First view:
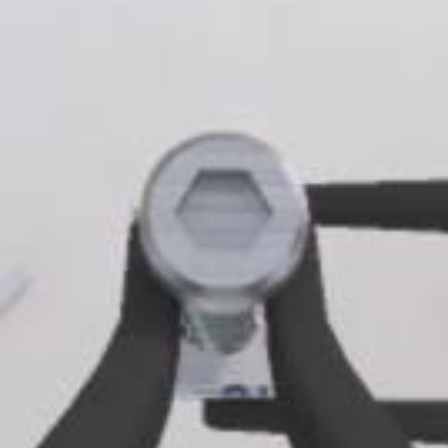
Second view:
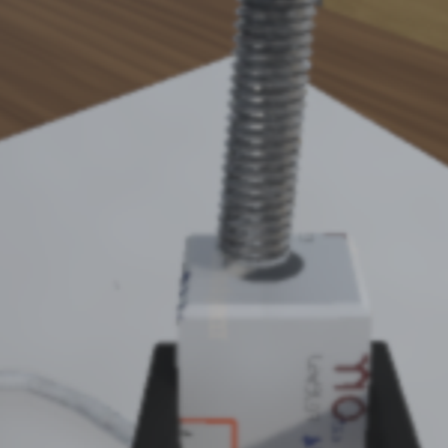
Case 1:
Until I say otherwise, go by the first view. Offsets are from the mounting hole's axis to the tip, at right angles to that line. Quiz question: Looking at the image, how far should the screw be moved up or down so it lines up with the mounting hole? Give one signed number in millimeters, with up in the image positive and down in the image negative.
+1.6 mm
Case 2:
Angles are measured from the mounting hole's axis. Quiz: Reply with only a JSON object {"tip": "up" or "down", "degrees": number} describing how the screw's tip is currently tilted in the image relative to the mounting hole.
{"tip": "down", "degrees": 5}
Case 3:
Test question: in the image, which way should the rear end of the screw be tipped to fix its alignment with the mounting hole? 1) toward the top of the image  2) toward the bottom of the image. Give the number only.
2
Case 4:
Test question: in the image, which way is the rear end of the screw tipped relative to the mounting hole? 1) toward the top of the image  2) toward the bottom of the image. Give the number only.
1
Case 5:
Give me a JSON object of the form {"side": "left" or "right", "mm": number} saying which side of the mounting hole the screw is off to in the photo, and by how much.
{"side": "right", "mm": 1.1}
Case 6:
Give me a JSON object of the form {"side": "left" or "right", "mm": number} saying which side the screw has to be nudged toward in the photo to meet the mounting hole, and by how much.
{"side": "left", "mm": 1.1}
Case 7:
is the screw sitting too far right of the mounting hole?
yes
